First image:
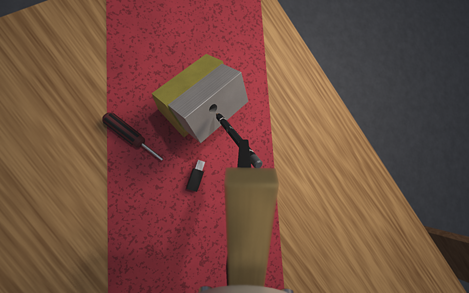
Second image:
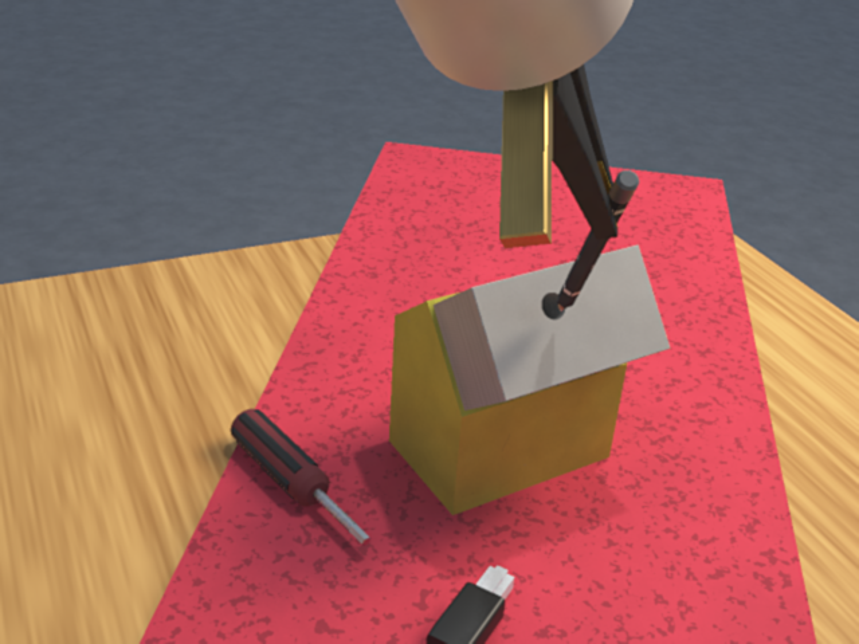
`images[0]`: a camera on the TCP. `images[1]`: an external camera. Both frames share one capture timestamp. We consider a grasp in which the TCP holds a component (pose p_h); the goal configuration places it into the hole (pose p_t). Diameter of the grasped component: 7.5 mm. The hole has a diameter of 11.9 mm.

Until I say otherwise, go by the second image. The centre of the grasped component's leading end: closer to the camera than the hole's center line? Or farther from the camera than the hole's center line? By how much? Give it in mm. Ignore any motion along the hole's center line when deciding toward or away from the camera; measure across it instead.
Closer, 1.5 mm
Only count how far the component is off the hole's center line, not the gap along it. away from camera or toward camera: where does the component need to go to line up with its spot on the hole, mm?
away from camera, 1.5 mm
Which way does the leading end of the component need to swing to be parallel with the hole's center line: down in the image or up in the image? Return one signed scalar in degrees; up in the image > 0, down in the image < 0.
17
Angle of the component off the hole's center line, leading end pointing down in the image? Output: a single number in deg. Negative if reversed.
17
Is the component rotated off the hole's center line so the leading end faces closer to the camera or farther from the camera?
Farther
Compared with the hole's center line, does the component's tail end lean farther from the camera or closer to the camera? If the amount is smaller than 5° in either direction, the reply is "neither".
Closer
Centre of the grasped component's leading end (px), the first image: (216, 113)
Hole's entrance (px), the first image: (213, 108)
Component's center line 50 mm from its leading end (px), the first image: (231, 131)
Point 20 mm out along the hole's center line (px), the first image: (224, 115)
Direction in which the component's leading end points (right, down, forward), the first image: [-0.37, -0.48, 0.80]
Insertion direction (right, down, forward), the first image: [-0.67, -0.50, 0.54]
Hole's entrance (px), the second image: (553, 306)
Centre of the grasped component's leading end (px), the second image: (560, 309)
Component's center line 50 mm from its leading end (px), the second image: (587, 258)
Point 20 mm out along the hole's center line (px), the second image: (579, 296)
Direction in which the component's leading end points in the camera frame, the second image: [-0.08, 0.37, 0.92]
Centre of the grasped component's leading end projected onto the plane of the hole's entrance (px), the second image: (552, 312)
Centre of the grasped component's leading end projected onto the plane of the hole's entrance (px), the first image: (213, 110)
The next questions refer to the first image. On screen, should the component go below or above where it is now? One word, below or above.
above
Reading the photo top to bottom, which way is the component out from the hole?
Toward the bottom
